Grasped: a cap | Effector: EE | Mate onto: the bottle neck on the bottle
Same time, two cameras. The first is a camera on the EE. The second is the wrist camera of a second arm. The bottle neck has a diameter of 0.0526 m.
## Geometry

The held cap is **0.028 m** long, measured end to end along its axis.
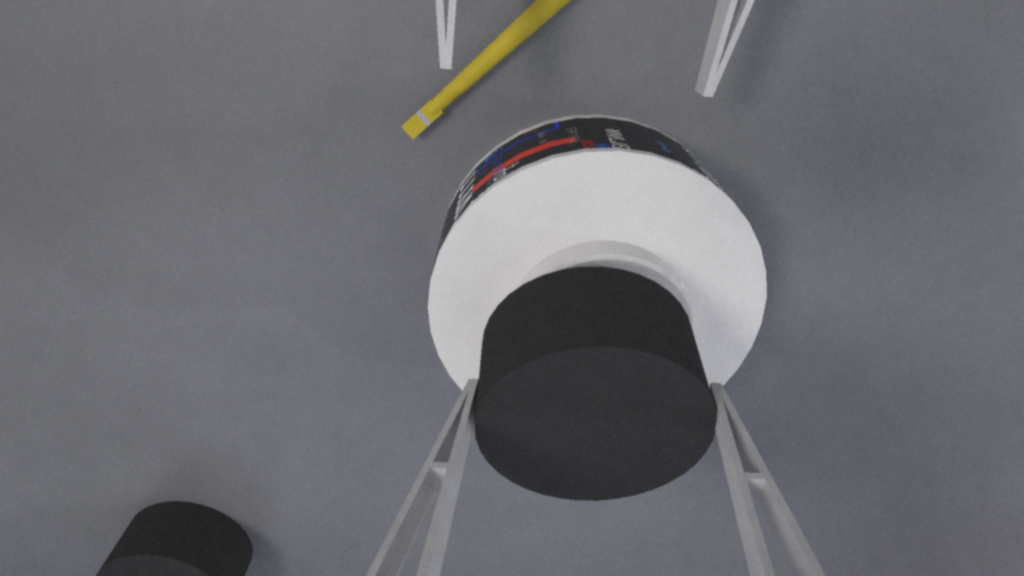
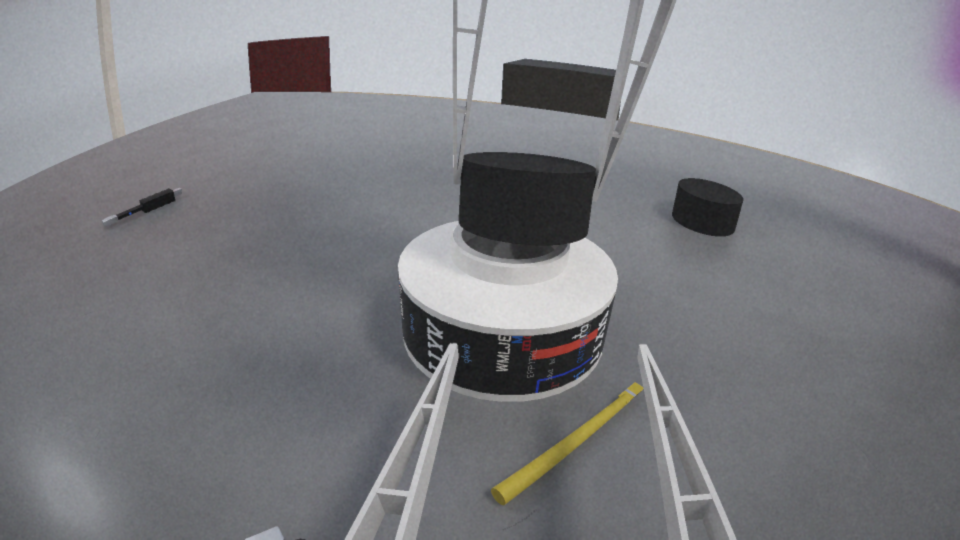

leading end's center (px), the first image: (586,348)
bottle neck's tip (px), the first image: (601,340)
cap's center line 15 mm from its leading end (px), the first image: (590,391)
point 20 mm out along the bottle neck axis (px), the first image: (611,386)
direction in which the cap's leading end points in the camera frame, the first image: [0.03, -0.63, 0.78]
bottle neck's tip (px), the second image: (510,235)
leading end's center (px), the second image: (523,225)
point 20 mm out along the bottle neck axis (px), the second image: (513,192)
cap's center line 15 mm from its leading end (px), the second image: (526,191)
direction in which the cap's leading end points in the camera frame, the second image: [-0.07, 0.93, 0.36]
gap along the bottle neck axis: 5.6 mm
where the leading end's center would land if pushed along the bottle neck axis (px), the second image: (522,236)
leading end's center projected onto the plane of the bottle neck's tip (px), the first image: (584,337)
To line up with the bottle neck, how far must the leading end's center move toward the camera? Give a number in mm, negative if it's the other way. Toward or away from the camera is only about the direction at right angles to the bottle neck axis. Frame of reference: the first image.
-2.2
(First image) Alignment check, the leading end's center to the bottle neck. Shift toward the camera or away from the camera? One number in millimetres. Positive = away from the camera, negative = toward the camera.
2.2
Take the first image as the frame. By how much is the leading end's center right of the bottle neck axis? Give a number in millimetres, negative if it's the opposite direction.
-4.6
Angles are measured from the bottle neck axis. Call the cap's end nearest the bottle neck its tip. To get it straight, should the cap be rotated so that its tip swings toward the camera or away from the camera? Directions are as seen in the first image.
Away from the camera
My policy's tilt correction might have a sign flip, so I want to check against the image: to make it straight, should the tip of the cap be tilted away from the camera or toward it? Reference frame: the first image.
The tip should be tilted away from the camera.
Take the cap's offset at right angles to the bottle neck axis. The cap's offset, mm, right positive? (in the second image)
5.1 mm
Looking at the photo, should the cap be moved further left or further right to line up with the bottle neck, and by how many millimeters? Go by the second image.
Further left, 5.1 mm
